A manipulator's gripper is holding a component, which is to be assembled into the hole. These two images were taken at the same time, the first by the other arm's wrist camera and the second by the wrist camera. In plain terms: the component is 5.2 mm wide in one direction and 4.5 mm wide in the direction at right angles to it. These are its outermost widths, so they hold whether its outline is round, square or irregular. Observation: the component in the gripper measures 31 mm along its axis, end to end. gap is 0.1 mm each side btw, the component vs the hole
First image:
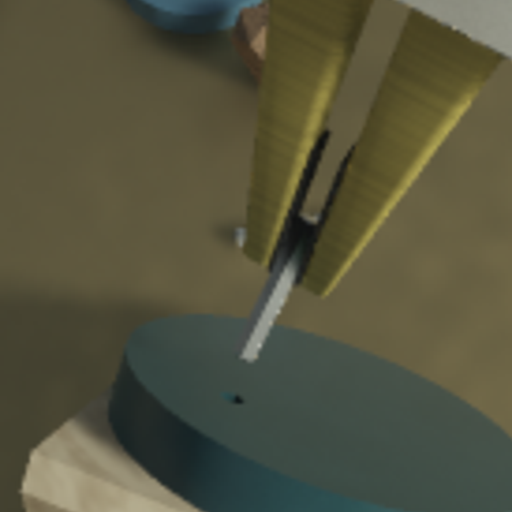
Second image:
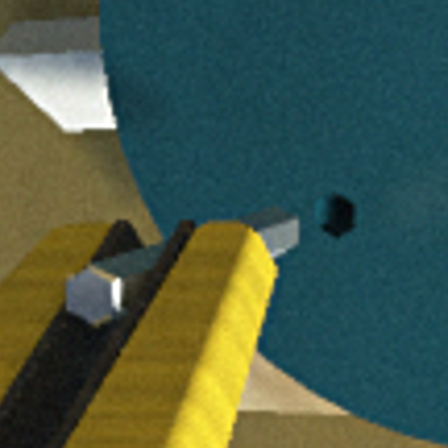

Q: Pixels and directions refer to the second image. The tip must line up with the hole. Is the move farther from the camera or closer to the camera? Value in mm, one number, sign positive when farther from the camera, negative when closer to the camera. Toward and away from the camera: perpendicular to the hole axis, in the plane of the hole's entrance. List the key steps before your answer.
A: The second image: tip at (279, 229), hole at (335, 215)
The first image: tip at (243, 355), hole at (232, 398)
Let g be the gap along the axis, d the offset away from the second image's camera, and s the offset downward in the second image
s ≈ -0.2 mm
In the second image it looks 5.7 mm out along the axis: 0.55 g + 0.83 d = 5.7
In the first image it looks 8.7 mm out along the axis: 0.94 g - 0.05 d - 0.34 s = 8.7
Solving: g = 9.2 mm, d = 0.8 mm
=> -0.8
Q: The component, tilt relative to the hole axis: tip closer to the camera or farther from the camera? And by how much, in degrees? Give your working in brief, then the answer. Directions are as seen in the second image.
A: Tip at (279, 229)
30 mm back along its center line: (100, 292)
If it were straight, that would be at (54, 295)
The difference has a component of 41.2 px closer to the camera
At about 10.49 px/mm, that's 41.2 / 10.49 = 3.9 mm
Its rear end leans asin(3.9 / 30) = 7° that way, so its tip points farther from the camera
=> farther, 7°
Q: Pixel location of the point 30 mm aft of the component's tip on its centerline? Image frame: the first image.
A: (309, 224)
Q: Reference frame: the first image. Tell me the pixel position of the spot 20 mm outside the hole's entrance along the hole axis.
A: (263, 307)
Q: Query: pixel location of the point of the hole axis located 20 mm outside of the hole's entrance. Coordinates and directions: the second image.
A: (216, 250)
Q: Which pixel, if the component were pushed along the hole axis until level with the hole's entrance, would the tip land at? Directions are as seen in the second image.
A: (329, 214)
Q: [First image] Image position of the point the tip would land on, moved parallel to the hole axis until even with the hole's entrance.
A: (229, 396)
